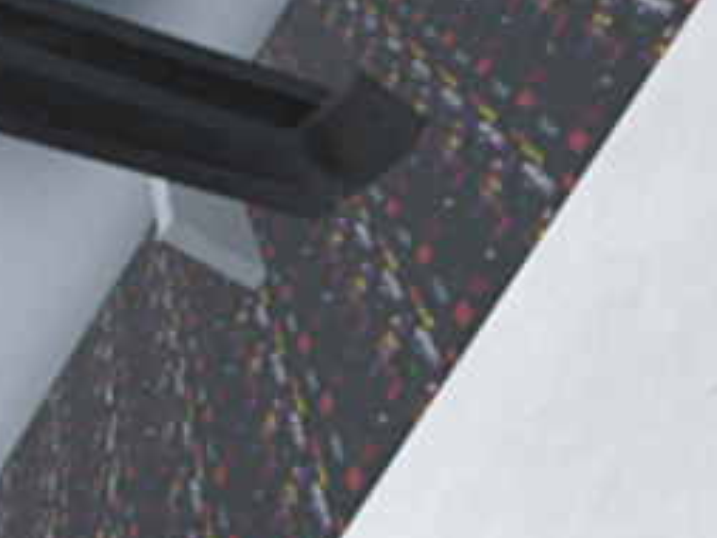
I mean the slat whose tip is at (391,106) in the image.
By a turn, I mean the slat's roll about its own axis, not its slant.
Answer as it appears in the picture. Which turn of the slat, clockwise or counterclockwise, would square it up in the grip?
Counterclockwise

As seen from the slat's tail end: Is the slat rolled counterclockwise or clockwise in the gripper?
Counterclockwise

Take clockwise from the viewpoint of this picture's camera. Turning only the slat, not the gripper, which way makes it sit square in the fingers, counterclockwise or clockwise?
Counterclockwise
